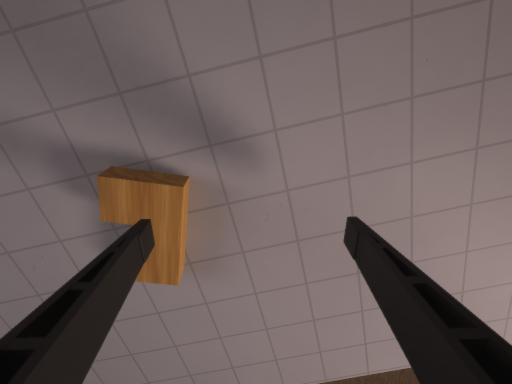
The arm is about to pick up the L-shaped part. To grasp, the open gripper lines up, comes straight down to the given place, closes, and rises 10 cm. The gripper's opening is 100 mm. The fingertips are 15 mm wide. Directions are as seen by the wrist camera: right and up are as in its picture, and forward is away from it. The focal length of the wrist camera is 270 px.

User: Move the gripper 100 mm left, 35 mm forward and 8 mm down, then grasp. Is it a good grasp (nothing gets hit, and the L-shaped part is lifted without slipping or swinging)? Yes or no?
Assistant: No
